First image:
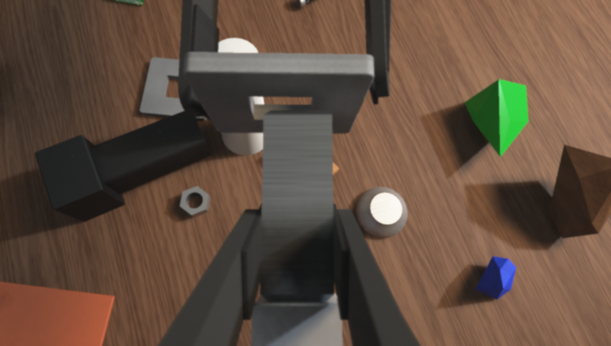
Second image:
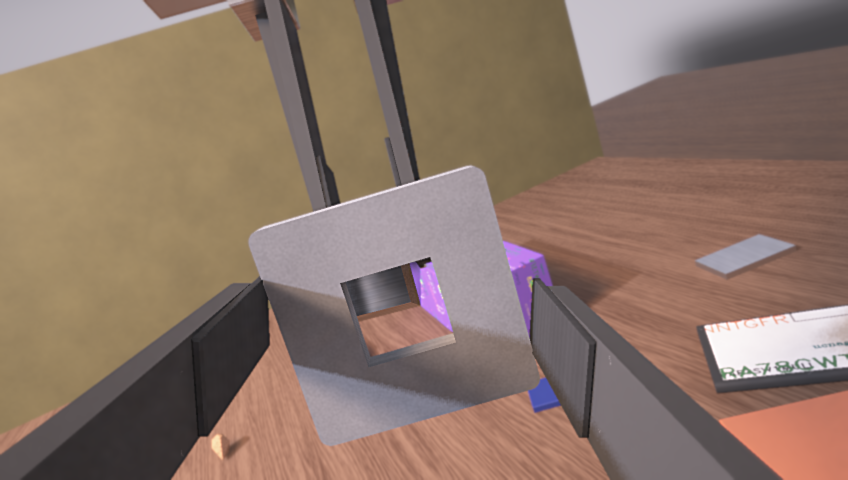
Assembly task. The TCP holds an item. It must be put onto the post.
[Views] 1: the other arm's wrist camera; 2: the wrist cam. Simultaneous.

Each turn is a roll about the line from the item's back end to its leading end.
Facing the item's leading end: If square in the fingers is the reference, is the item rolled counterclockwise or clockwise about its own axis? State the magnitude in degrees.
clockwise, 17 degrees
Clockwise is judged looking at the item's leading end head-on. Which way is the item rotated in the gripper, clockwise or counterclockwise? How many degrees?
clockwise, 17 degrees
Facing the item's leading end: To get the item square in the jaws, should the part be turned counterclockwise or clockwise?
counterclockwise
